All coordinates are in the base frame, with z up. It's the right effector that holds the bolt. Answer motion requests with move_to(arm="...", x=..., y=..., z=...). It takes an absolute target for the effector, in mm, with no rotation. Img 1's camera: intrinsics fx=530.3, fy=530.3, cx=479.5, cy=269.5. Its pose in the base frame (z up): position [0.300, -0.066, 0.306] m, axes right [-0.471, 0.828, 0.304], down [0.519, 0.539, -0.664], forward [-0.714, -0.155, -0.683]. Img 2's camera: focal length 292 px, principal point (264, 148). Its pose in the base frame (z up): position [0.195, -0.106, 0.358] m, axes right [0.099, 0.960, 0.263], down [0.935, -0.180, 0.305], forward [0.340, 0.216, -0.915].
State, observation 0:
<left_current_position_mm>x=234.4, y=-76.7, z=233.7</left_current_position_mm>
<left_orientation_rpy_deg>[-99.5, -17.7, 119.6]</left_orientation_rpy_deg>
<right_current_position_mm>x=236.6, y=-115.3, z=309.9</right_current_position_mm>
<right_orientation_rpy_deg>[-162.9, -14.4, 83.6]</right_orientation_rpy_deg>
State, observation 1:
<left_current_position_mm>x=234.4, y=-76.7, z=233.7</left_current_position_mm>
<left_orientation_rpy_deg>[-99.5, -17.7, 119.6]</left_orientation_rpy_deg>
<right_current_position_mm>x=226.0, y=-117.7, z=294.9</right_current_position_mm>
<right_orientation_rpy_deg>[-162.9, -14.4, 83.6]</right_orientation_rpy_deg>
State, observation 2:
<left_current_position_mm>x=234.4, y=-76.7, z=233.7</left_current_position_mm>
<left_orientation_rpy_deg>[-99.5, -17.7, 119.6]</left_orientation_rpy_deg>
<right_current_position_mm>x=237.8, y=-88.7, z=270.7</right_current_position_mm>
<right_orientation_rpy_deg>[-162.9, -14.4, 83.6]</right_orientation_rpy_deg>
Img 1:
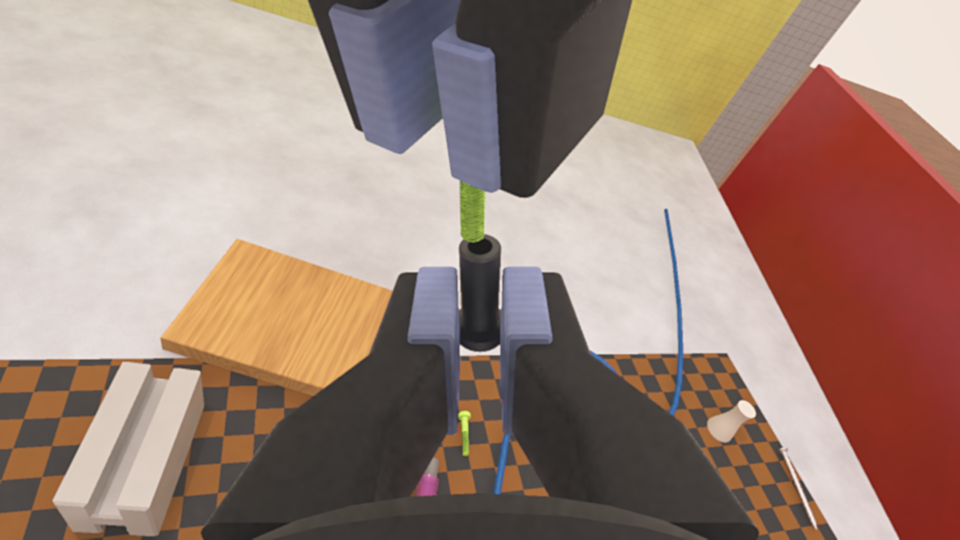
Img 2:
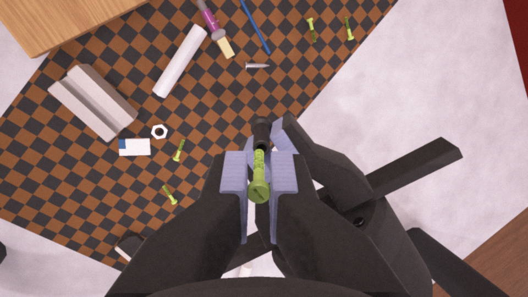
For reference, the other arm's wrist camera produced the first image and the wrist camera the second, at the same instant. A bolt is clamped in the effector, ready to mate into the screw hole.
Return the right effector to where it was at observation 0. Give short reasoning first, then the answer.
Now at x=237.8, y=-88.7, z=270.7
Move by x=-1.2, y=-26.6, z=39.2
x: 237.8 - 1.2 = 236.6
y: -88.7 - 26.6 = -115.3
z: 270.7 + 39.2 = 309.9
=> move_to(arm="right", x=236.6, y=-115.3, z=309.9)
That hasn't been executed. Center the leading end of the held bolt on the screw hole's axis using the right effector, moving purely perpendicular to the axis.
move_to(arm="right", x=237.2, y=-87.7, z=271.1)
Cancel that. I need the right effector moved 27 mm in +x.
move_to(arm="right", x=264.8, y=-88.7, z=270.7)
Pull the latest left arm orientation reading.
[-99.5, -17.7, 119.6]
